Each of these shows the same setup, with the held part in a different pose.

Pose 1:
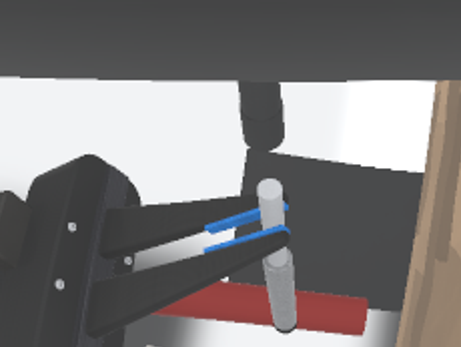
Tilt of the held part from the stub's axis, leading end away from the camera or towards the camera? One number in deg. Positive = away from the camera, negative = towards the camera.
0

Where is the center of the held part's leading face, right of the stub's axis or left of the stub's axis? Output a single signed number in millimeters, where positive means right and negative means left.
0.0

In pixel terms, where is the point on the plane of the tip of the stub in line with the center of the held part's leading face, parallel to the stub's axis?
(269, 189)

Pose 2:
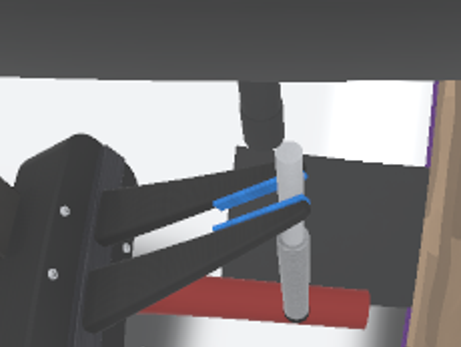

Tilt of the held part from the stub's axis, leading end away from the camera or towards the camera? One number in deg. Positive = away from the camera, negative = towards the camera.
0

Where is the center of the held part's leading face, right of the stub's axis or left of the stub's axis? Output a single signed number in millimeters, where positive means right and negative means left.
-8.1

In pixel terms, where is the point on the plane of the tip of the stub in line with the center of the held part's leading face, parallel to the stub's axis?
(265, 147)

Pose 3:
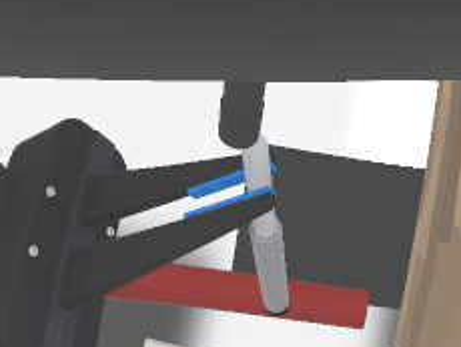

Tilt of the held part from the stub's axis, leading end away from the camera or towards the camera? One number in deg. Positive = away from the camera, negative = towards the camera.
2

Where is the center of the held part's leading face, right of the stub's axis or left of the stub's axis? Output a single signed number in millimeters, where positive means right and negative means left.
-4.7

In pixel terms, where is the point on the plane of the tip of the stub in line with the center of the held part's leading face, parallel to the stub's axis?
(241, 148)

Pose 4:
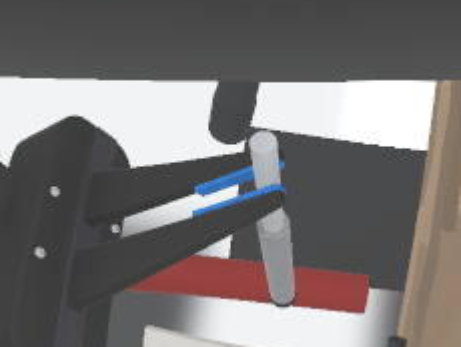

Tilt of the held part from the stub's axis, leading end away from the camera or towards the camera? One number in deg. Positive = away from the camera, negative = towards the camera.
3

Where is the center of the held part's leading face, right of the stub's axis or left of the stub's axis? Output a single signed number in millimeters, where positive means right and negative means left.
-11.1

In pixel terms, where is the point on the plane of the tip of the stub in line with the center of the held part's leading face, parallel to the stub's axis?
(231, 141)

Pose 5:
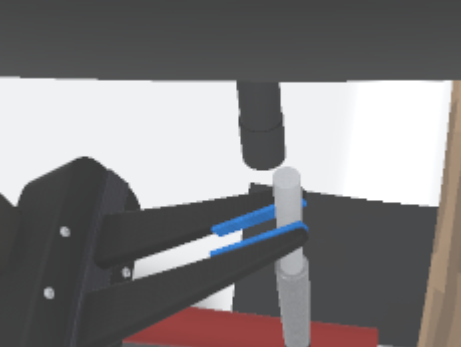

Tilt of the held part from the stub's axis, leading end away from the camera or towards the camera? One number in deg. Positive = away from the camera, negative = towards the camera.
-8

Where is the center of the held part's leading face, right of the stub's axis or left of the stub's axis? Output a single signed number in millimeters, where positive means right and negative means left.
-7.0

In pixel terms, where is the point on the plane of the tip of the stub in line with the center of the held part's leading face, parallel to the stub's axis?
(266, 180)

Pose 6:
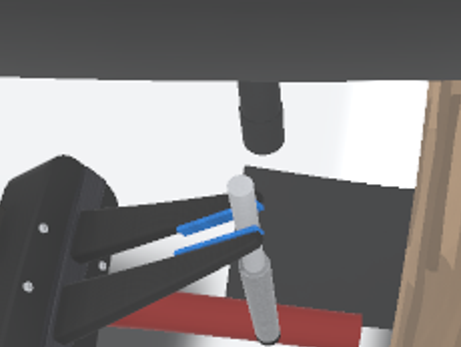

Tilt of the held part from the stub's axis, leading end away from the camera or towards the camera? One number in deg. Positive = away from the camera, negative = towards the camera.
0

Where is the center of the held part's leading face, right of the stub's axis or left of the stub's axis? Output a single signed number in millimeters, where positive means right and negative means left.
10.4

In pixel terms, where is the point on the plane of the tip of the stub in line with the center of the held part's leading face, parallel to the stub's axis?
(267, 176)

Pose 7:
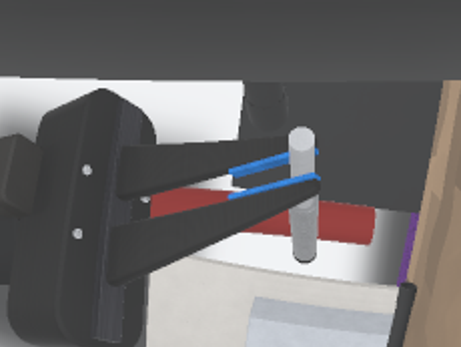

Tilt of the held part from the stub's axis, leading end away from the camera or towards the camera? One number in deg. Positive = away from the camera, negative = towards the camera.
0

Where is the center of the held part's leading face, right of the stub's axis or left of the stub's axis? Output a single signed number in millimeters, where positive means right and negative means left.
-11.0

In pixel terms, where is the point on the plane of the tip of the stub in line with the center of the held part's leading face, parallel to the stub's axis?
(270, 129)

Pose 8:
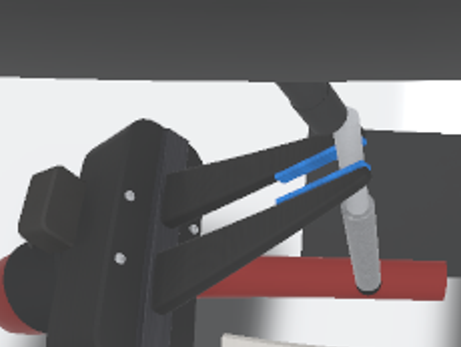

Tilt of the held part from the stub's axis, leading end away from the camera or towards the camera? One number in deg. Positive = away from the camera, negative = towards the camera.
2

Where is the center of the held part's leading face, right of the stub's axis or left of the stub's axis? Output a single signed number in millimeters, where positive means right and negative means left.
-5.5

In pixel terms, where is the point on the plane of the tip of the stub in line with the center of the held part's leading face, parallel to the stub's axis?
(329, 122)
